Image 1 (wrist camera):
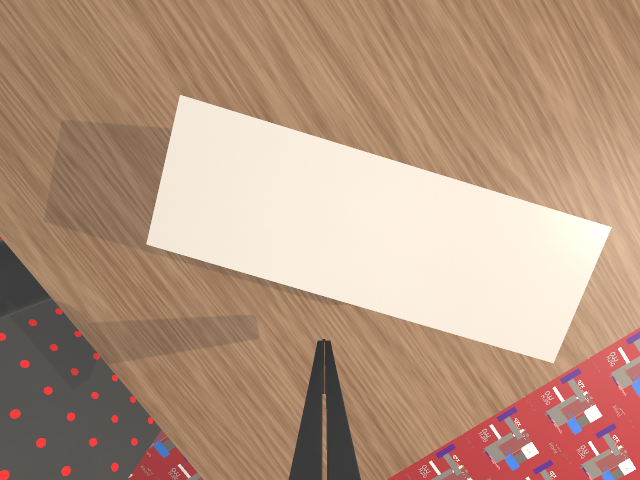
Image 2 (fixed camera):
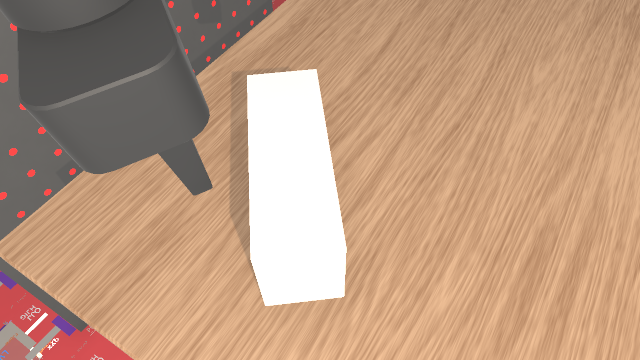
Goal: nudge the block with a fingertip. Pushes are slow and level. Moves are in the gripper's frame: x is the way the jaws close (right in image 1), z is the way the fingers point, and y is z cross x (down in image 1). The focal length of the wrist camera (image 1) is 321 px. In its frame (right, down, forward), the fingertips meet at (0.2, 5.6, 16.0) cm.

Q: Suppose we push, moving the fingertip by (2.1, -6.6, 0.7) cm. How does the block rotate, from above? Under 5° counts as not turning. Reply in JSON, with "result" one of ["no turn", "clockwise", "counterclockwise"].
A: {"result": "no turn"}

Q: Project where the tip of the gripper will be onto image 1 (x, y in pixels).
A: (367, 218)

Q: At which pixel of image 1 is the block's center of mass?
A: (364, 226)

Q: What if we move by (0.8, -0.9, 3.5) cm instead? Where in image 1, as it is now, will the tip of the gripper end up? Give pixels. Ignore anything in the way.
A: (337, 304)

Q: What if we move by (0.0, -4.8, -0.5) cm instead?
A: (323, 264)

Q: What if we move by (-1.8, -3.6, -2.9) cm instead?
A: (277, 313)

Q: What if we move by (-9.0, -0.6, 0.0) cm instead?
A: (142, 341)
